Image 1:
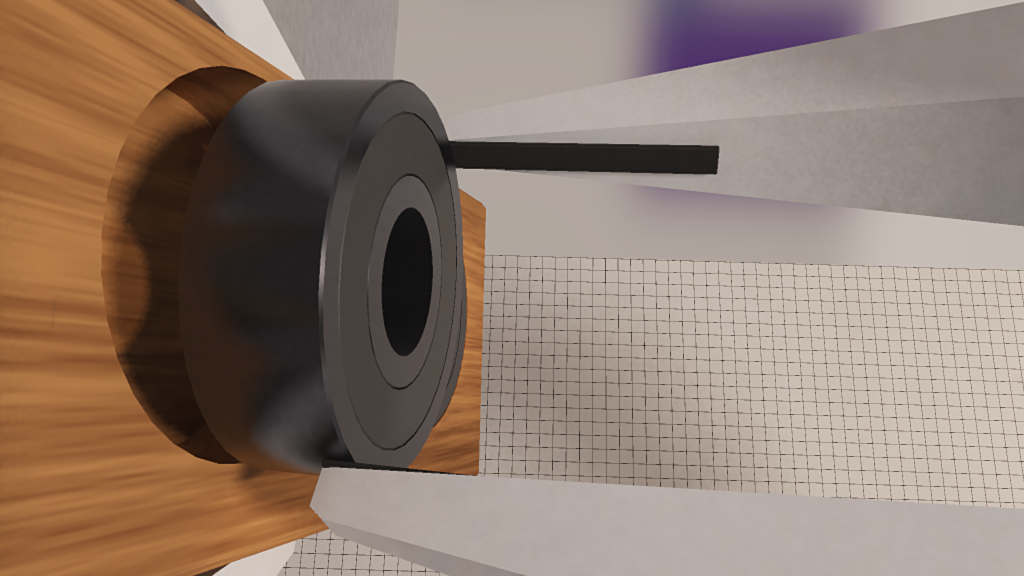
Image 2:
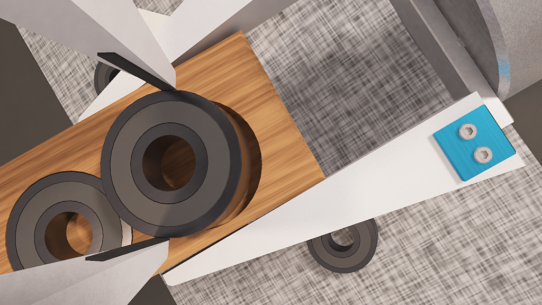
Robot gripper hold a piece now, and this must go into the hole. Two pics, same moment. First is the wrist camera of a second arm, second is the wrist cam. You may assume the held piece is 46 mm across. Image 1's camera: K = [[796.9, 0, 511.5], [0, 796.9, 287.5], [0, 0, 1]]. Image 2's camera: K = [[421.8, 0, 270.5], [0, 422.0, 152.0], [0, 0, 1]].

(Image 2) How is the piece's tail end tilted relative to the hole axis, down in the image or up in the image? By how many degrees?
0°

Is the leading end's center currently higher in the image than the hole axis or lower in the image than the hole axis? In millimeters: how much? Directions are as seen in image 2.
lower, 1 mm

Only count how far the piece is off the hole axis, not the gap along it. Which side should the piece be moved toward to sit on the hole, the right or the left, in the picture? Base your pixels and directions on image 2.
right

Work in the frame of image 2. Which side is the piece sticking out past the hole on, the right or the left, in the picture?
left

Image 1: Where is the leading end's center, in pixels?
(296, 275)

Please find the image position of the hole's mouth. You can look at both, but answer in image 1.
(252, 266)

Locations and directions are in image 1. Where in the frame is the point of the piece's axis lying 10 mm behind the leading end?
(374, 280)

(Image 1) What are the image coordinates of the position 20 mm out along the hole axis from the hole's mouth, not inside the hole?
(406, 263)

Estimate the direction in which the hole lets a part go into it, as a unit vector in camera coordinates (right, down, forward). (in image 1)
[-0.96, 0.01, 0.29]

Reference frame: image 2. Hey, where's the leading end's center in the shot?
(185, 165)

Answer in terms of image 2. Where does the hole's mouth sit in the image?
(196, 164)

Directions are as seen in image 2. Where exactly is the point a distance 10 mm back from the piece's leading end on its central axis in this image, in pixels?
(174, 163)

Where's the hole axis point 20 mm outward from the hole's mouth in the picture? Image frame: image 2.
(181, 161)

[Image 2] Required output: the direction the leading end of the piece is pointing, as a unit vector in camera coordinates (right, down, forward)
[0.16, 0.08, 0.98]

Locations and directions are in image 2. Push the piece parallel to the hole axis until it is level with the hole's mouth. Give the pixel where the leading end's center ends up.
(188, 165)

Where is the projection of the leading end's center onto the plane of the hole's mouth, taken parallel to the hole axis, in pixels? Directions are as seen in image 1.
(265, 276)
